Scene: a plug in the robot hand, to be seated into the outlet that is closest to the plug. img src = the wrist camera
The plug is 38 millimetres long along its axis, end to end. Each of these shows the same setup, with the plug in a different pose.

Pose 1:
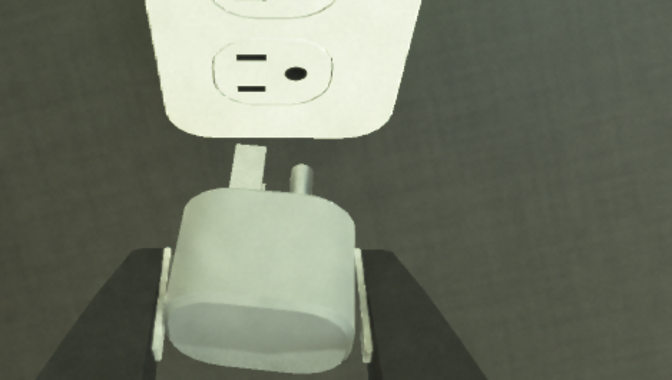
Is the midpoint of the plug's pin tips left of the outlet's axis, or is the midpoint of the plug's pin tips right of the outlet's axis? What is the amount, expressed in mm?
0.5 mm right

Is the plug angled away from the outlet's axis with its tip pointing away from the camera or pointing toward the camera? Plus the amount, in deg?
8° away

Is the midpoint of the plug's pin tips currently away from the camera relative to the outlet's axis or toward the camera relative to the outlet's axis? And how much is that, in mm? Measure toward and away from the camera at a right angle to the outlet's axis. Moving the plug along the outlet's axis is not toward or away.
5.6 mm toward

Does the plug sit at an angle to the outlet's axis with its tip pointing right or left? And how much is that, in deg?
5° right
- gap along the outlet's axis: 29.7 mm

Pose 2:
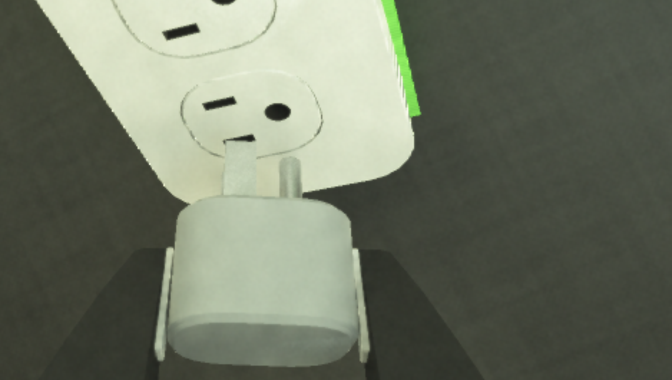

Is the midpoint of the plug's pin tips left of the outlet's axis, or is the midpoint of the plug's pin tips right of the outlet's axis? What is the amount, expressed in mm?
2.4 mm right

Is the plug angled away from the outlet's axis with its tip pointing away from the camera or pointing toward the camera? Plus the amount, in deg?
8° toward

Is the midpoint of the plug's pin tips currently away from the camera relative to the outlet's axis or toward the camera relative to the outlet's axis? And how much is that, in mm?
3.8 mm away

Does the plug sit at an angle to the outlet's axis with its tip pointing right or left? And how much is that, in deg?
0°
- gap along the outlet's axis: 8.4 mm

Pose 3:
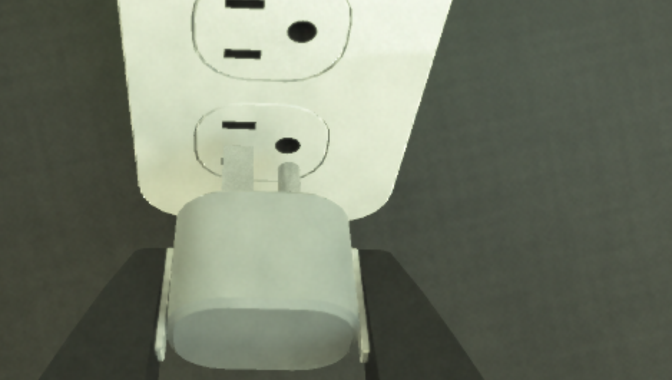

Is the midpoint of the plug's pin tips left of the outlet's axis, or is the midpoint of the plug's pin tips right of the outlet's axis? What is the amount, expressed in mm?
0.0 mm

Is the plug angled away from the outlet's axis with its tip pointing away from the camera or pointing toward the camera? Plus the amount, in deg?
0°

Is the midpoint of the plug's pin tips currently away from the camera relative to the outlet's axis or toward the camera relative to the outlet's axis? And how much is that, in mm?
0.2 mm toward

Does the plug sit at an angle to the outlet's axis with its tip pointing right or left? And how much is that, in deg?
0°
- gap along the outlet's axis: 6.0 mm

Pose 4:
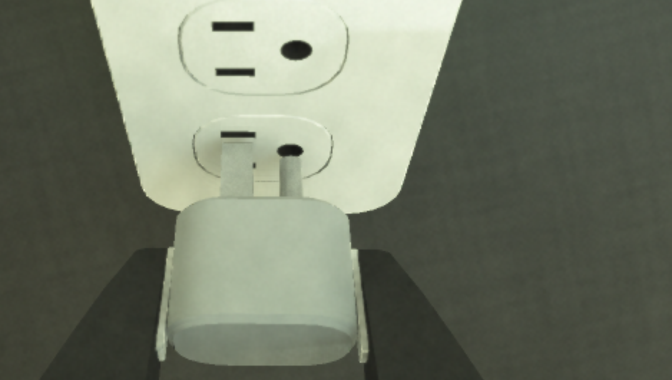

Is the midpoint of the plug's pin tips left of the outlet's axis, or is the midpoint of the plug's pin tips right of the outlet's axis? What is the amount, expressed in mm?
0.0 mm

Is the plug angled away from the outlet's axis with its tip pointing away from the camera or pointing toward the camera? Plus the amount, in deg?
0°

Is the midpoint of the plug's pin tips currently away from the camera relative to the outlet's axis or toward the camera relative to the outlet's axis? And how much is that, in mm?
0.0 mm

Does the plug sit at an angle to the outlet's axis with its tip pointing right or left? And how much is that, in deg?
0°
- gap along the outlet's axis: 2.1 mm

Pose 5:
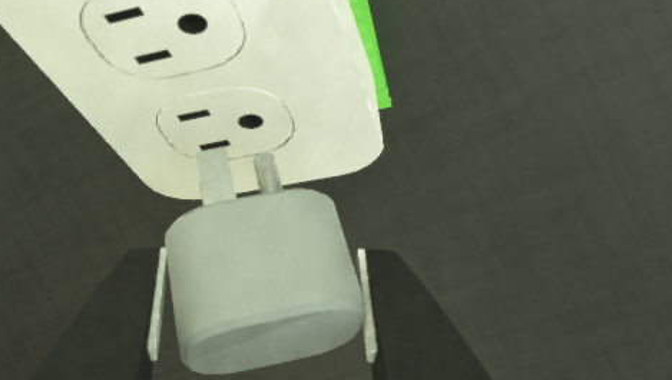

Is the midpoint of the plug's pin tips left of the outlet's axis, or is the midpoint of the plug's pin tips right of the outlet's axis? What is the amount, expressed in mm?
2.3 mm right

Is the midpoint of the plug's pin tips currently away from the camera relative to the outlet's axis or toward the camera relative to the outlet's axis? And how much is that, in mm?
2.3 mm toward

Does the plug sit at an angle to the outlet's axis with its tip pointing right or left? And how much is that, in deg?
11° left
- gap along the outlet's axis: 10.5 mm

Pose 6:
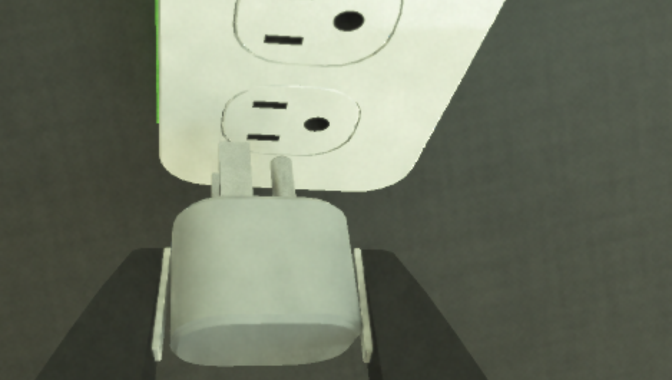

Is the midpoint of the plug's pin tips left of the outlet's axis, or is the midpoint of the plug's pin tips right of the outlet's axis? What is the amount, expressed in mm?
8.0 mm left

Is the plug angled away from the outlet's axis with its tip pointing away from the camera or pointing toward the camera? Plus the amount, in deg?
0°

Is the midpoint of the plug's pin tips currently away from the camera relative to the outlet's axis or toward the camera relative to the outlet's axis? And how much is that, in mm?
1.5 mm away

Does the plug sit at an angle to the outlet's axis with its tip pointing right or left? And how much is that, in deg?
3° left
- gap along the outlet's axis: 8.0 mm
